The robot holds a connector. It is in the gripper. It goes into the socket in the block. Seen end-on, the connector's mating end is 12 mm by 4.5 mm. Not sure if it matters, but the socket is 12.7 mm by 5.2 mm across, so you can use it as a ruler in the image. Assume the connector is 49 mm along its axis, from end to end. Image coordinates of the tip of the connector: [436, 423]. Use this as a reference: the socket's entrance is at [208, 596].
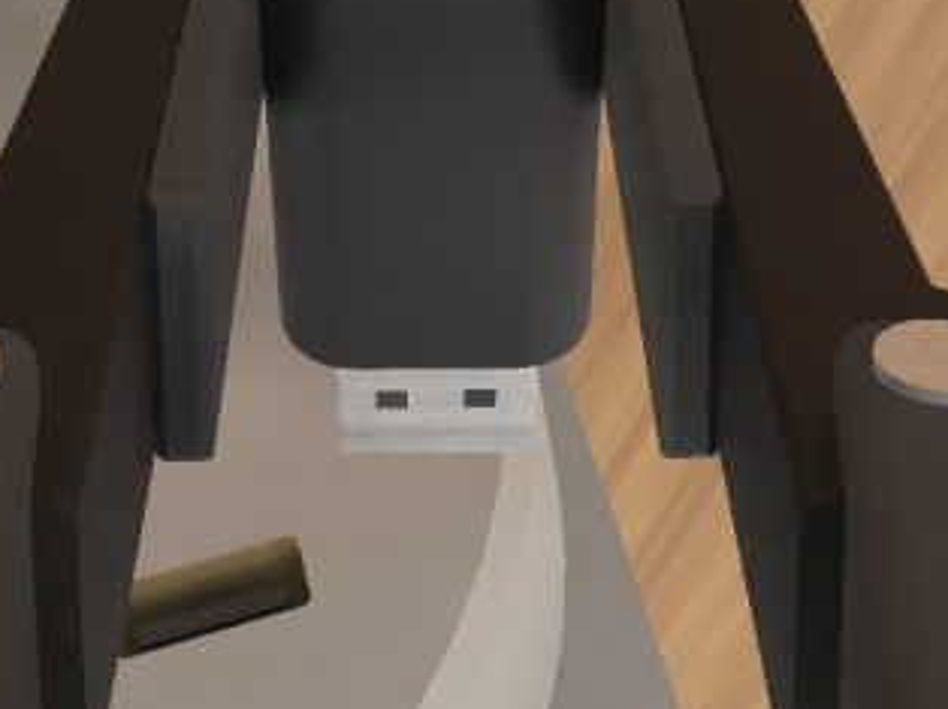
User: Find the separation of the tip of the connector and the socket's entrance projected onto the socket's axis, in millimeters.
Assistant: 9.5

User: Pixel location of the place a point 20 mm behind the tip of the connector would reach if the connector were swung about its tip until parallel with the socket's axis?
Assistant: [390, 225]

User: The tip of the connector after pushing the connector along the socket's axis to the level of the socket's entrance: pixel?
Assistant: [455, 506]

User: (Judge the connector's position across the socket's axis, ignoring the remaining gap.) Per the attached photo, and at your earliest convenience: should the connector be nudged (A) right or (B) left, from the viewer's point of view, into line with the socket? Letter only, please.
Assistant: B

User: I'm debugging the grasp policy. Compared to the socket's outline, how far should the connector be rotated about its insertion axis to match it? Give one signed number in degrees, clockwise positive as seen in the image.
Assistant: -13°

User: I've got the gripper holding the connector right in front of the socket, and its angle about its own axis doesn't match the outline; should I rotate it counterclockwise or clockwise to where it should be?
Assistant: Rotate it 13° counterclockwise.

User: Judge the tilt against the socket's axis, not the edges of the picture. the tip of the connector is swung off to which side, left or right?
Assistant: left

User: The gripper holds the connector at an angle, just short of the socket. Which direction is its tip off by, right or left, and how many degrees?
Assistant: Left, 7 degrees

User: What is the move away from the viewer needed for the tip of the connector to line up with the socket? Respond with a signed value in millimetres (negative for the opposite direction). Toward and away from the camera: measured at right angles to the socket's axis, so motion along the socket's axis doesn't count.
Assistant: -0.5

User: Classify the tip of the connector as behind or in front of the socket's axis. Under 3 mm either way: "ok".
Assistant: ok
